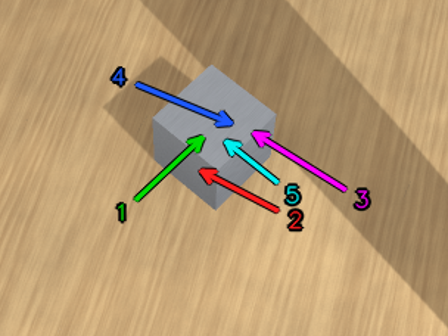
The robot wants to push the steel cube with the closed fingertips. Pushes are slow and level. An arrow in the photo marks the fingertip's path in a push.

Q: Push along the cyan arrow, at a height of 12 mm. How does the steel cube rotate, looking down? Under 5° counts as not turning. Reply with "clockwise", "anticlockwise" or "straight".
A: anticlockwise
